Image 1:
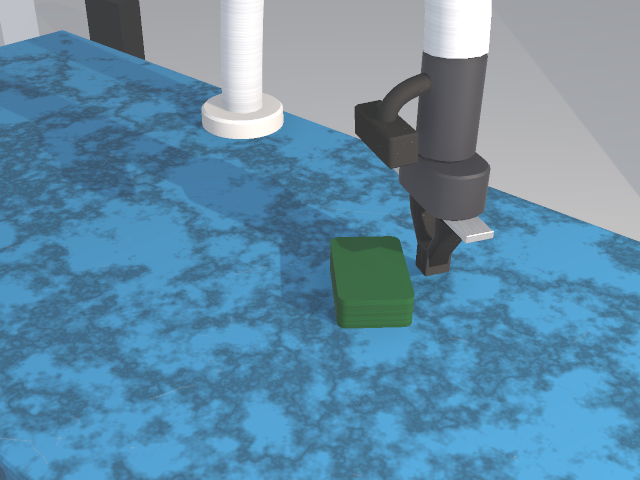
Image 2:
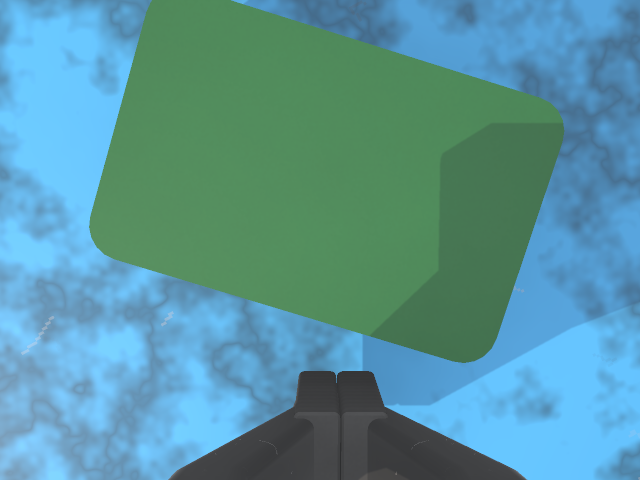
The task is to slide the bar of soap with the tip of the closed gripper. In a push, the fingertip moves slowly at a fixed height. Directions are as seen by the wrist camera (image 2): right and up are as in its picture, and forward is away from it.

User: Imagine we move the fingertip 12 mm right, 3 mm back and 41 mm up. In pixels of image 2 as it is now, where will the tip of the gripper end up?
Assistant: (388, 245)

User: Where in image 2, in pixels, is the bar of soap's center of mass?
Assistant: (324, 182)

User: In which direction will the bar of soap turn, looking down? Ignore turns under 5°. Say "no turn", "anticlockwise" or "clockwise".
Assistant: anticlockwise
